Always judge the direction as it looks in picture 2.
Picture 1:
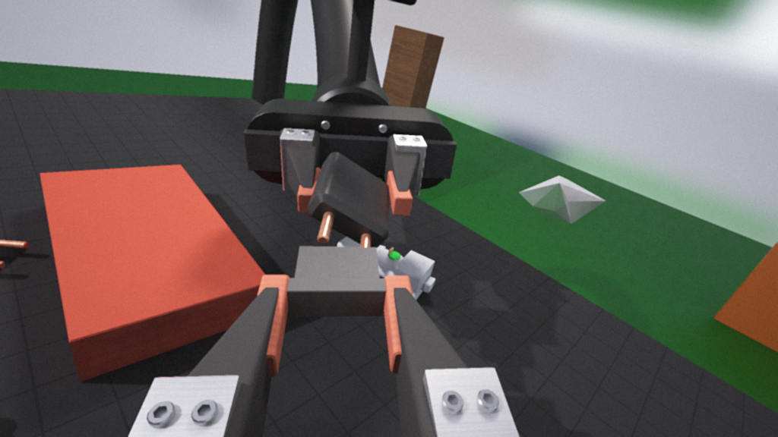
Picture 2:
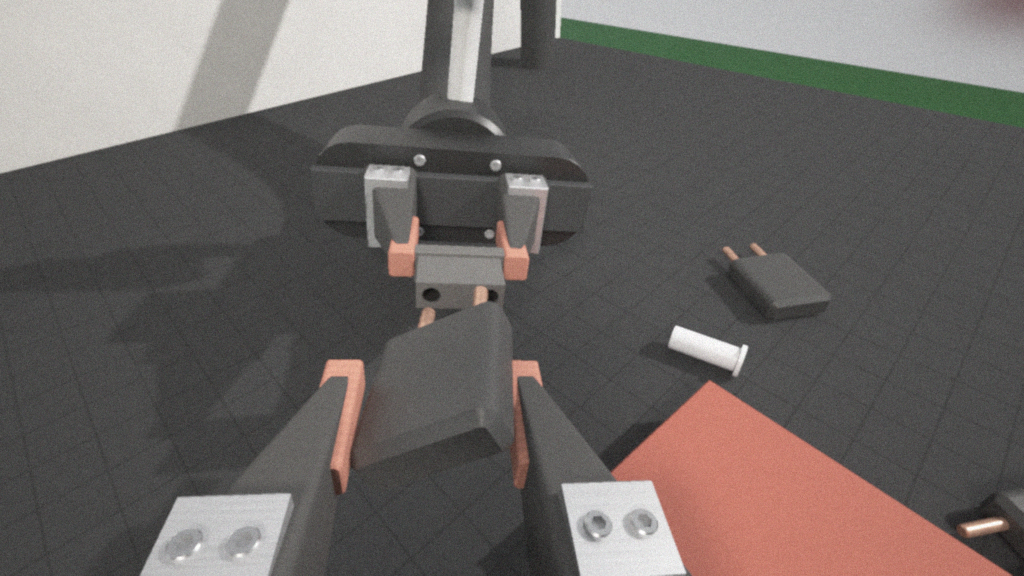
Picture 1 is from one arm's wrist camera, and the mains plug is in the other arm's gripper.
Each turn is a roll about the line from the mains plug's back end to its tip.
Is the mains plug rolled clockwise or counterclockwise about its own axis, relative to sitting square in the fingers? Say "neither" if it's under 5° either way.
counterclockwise
